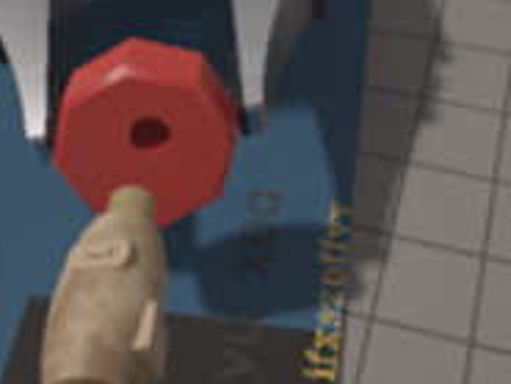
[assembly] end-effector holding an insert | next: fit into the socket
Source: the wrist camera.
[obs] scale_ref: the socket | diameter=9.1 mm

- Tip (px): (133, 201)
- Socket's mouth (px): (150, 135)
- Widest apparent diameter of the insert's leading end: 43 px
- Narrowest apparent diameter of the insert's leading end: 31 px
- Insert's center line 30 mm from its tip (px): (102, 335)
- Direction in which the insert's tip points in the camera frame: [0.03, -0.60, 0.80]
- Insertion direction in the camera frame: [-0.02, -0.45, 0.89]
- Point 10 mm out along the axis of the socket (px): (145, 159)
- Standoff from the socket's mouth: 28.7 mm
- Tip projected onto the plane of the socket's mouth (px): (149, 128)

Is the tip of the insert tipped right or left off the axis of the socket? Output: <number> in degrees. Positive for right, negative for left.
1

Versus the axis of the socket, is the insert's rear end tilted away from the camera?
Yes

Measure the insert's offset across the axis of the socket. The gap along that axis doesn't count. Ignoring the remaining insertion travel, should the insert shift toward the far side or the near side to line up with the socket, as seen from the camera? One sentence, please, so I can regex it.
It should shift toward the far side.
